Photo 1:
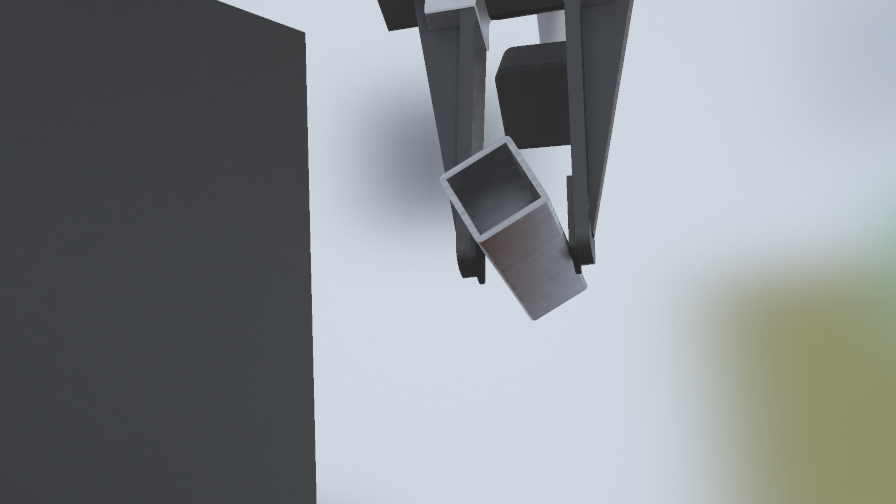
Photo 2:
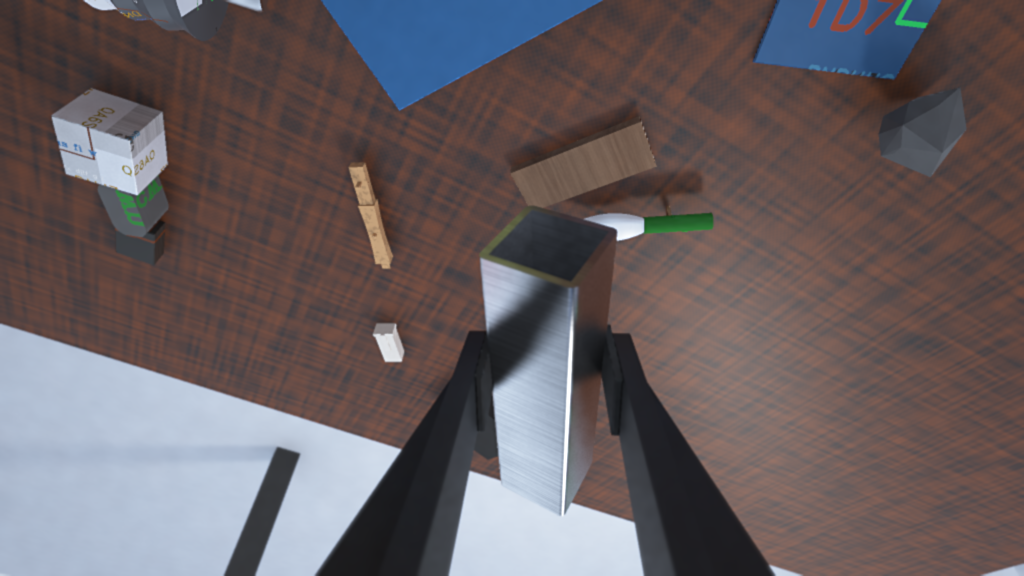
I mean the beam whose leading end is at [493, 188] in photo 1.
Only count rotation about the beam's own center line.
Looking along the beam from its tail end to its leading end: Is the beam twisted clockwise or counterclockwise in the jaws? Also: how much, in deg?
27° clockwise
